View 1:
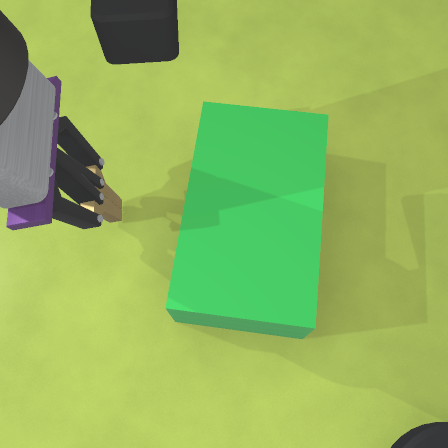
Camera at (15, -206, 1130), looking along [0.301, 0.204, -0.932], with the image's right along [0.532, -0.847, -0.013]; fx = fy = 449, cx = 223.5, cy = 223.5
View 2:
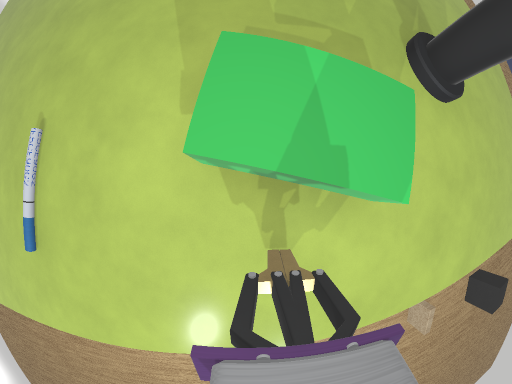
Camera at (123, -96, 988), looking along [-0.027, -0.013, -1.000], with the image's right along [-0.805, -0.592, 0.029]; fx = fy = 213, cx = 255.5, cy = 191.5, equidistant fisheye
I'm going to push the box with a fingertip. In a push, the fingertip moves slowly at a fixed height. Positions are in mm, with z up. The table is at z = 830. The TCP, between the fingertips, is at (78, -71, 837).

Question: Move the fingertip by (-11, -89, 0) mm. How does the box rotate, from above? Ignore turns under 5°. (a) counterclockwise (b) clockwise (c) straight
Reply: a

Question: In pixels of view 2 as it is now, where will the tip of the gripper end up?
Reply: (356, 168)

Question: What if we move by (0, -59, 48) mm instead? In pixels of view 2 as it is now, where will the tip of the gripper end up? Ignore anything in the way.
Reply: (356, 190)

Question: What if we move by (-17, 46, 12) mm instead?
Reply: (261, 317)

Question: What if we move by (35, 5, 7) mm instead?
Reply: (235, 235)

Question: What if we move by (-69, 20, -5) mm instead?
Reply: (325, 311)
